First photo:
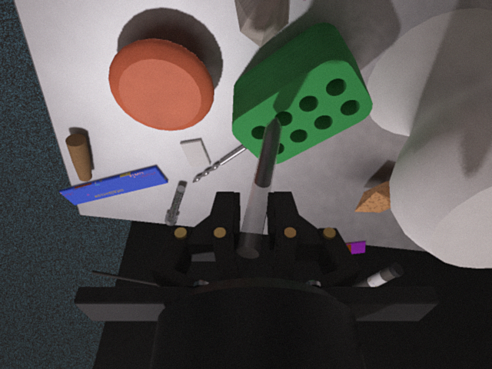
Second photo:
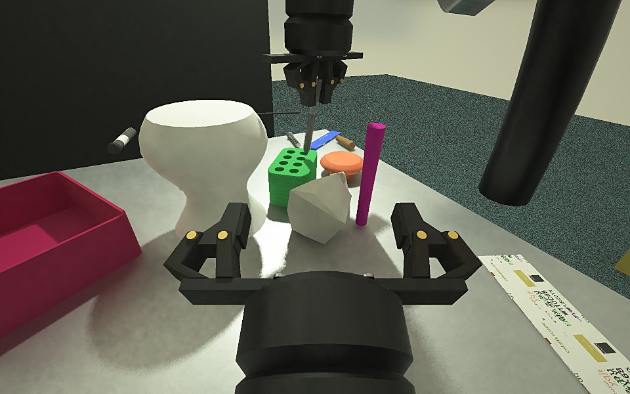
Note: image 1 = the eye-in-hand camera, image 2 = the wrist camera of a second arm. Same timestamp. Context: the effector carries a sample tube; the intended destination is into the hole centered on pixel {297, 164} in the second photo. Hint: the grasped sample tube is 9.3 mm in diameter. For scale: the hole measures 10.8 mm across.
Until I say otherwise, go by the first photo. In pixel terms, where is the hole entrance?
(308, 103)
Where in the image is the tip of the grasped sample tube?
(275, 118)
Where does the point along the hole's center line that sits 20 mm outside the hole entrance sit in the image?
(313, 127)
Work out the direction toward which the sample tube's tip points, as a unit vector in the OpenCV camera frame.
[0.19, -0.75, 0.63]
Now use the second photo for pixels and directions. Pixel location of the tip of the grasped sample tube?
(305, 155)
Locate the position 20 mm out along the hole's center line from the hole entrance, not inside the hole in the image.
(297, 148)
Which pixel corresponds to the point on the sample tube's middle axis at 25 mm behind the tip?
(308, 135)
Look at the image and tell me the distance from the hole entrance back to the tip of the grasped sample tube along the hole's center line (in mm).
3.7
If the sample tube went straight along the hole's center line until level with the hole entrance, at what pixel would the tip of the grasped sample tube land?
(305, 158)
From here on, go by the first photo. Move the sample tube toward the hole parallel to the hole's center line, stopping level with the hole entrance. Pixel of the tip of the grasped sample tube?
(275, 114)
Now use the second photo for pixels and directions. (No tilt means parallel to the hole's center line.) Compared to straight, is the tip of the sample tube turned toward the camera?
Yes
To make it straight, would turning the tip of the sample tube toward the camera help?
No
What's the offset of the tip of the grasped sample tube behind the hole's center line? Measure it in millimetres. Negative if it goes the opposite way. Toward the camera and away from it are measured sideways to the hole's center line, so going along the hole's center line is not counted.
16.9
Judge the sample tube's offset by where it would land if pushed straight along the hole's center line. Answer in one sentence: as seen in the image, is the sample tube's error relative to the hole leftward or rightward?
Its error is rightward.
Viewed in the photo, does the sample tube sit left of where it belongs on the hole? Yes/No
No
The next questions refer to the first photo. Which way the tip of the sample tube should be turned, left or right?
It should be turned to the left.
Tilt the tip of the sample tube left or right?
Left
